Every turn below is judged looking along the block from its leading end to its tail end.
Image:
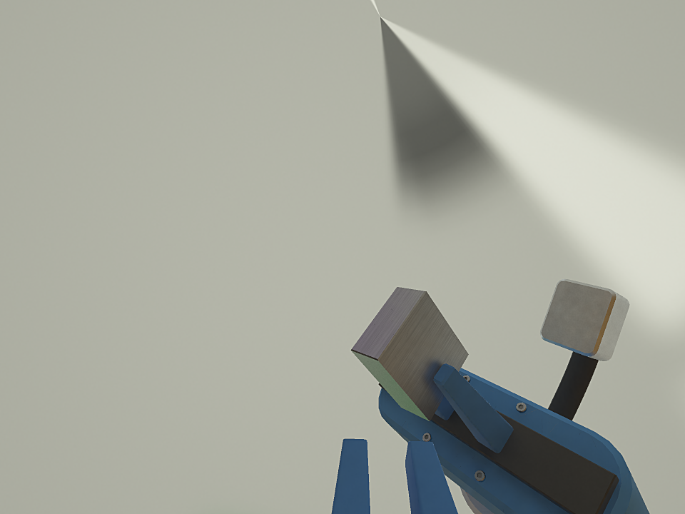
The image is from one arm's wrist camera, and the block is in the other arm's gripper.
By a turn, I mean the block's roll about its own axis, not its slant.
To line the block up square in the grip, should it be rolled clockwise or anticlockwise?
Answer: Clockwise
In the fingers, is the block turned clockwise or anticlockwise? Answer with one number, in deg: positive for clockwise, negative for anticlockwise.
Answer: -6
